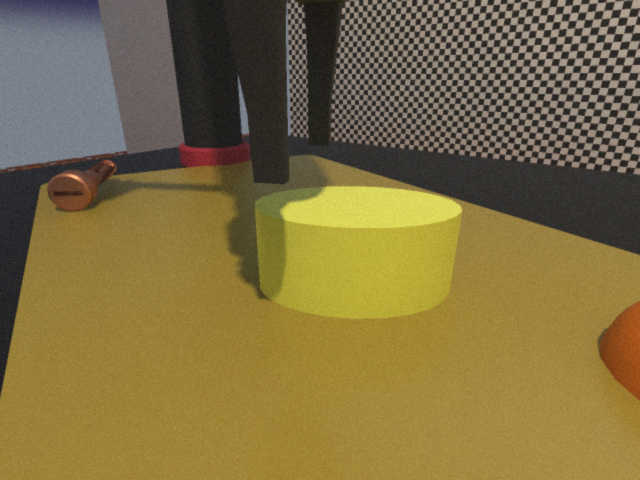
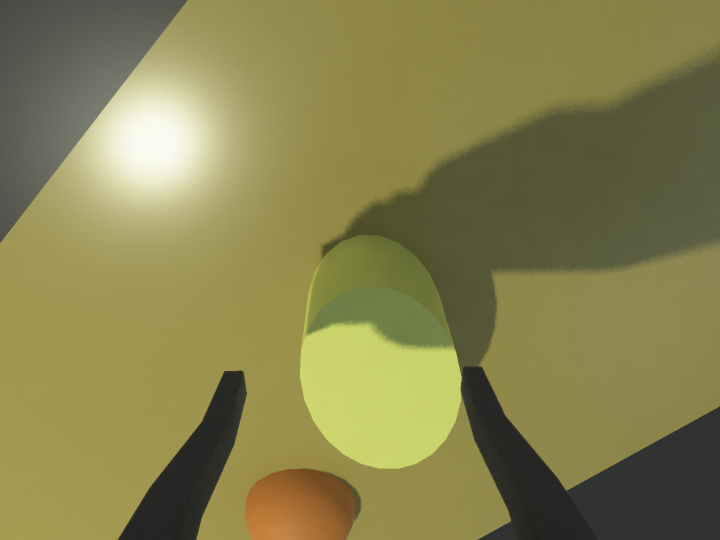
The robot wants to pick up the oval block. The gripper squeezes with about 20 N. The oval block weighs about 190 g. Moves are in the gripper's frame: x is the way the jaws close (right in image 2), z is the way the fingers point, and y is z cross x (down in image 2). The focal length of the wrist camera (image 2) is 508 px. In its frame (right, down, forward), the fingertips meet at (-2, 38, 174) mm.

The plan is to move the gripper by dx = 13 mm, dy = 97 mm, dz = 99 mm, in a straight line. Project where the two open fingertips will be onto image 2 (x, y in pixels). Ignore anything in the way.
(313, 392) and (435, 390)

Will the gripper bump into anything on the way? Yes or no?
Yes
